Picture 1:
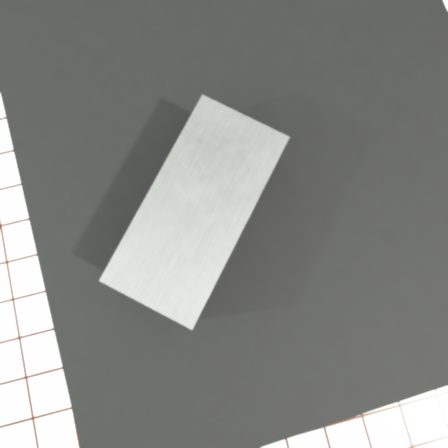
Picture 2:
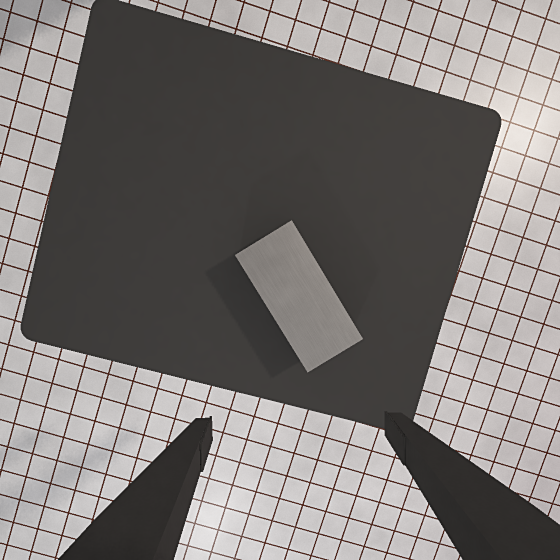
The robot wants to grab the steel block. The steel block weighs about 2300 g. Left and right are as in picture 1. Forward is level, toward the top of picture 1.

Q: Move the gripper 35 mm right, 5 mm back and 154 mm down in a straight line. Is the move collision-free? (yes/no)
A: yes
